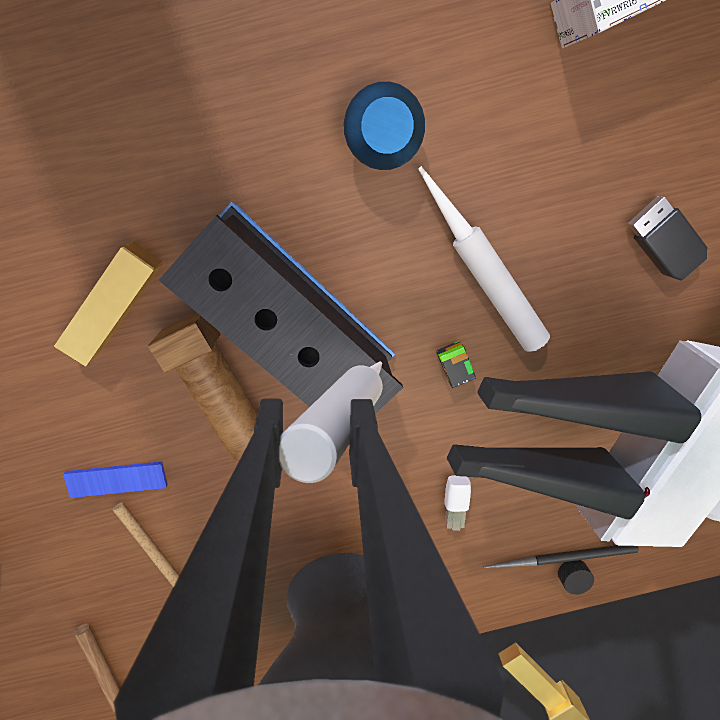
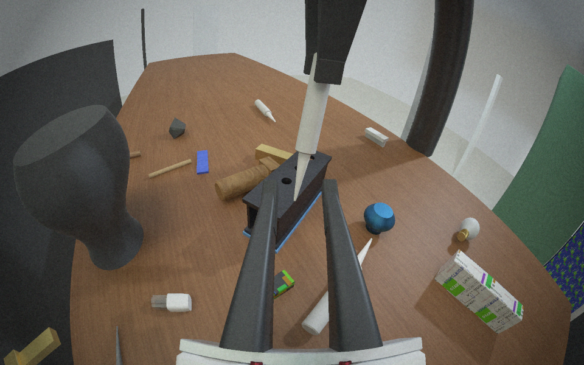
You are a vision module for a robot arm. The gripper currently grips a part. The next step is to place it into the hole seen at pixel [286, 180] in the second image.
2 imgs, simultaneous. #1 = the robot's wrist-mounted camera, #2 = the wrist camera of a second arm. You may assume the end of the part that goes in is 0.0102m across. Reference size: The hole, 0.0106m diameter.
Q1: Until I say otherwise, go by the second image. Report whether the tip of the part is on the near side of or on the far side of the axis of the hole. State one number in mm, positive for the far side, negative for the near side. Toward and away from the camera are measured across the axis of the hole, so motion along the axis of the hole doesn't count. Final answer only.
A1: -32.7

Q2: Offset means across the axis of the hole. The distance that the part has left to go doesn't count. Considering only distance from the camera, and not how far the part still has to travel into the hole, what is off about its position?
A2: It is too close to the camera

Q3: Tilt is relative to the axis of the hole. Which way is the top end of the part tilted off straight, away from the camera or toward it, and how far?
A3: Away from the camera, 18 degrees

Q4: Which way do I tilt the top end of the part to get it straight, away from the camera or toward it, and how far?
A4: Toward the camera, 18 degrees

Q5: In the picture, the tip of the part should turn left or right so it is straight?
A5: right

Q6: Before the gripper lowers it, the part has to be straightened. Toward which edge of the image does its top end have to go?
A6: Left
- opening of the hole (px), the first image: (308, 357)
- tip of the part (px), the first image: (380, 363)
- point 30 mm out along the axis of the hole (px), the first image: (307, 381)
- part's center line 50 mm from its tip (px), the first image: (359, 389)
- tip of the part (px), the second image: (294, 200)
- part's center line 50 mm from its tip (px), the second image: (306, 143)
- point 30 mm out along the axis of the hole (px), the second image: (289, 155)
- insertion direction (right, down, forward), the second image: [-0.11, 0.77, 0.63]
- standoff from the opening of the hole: 6.3 mm
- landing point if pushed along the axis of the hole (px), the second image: (293, 205)
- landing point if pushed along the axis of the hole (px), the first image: (378, 359)

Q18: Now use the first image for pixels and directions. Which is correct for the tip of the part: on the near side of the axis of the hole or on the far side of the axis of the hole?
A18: far side

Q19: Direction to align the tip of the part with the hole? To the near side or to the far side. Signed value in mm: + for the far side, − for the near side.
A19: -5.5
